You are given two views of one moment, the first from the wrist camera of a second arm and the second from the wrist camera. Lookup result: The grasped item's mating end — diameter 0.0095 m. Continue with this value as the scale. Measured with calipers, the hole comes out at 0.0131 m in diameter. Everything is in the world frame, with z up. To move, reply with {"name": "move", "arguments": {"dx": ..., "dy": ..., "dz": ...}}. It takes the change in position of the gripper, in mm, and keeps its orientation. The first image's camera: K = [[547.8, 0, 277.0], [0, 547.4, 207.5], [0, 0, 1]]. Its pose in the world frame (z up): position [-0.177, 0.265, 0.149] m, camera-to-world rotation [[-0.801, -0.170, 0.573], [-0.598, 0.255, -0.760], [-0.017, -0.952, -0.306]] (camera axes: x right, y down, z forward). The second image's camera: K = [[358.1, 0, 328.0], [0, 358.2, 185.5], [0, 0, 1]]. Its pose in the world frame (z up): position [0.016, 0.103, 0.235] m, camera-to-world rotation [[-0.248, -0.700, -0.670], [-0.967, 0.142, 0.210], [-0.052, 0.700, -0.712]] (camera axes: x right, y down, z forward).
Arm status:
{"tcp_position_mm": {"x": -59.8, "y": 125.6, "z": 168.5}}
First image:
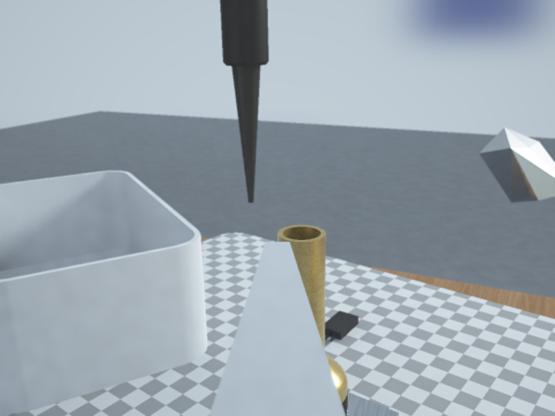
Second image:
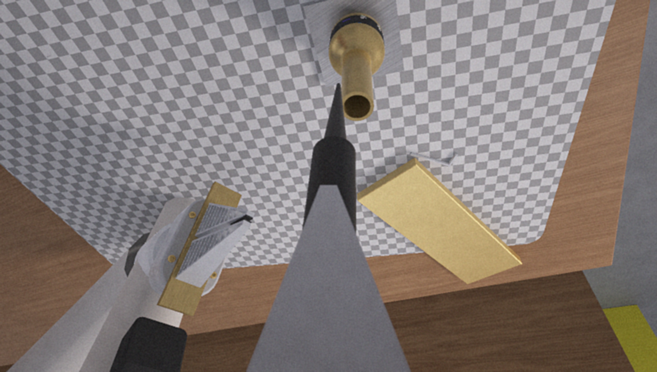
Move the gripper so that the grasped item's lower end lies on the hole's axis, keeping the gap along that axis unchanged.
{"name": "move", "arguments": {"dx": -18.2, "dy": -4.6, "dz": 0.0}}
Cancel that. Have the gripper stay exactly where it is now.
{"name": "move", "arguments": {"dx": 0.0, "dy": 0.0, "dz": 0.0}}
